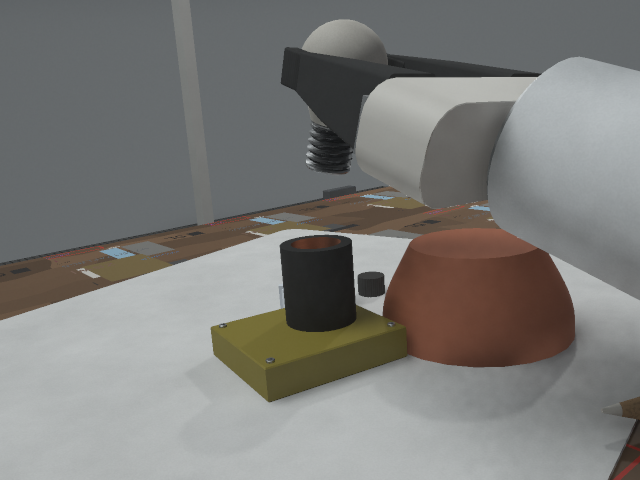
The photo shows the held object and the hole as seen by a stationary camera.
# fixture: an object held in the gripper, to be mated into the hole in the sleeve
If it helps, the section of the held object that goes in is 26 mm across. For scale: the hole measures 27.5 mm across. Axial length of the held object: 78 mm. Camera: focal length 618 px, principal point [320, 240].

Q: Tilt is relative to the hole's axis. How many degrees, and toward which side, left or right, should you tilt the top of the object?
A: 12 degrees, left
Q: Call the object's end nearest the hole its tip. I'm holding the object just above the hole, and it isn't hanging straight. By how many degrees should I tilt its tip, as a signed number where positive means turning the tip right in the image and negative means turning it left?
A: 12°
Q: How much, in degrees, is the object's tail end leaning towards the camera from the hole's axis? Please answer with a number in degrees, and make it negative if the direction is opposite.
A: +13
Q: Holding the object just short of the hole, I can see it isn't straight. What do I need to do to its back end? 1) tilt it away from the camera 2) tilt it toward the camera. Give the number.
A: 1
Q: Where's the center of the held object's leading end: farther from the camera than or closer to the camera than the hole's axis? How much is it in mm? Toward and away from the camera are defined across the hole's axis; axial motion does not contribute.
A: Can't tell exactly from this view: somewhere between 7 mm farther and 18 mm farther. A closer look or another angle would help.
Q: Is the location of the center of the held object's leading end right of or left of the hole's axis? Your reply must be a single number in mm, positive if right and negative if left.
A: +9
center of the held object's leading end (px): [327, 167]
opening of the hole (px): [315, 242]
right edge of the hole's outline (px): [340, 241]
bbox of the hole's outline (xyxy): [290, 237, 340, 249]
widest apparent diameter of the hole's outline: 50 px
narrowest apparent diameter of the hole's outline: 11 px
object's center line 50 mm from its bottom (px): [341, 76]
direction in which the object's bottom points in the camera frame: [-0.14, 0.89, 0.43]
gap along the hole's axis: 39 mm
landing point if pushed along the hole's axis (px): [332, 236]
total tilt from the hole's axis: 18°
